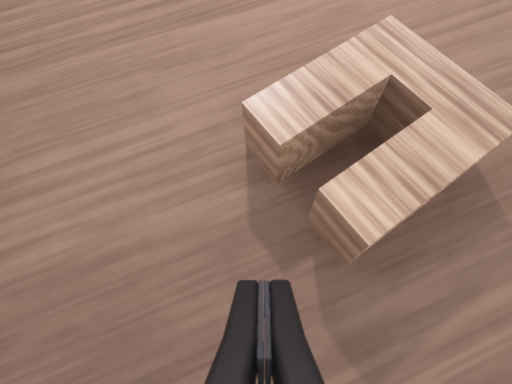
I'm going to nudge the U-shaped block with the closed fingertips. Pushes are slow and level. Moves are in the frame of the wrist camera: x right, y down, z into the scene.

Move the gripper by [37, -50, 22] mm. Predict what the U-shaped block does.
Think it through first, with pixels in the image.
The push goes from [263, 298] to [359, 148].
In the image, it goes mostly up.
The center of mass is at [374, 131]. Projected to the push's height, it's at [384, 113].
The push's line passes through the center of mass.
Pushing up, through the center of mass, slides it with almost no turn.
Answer: It slides along with almost no turn.
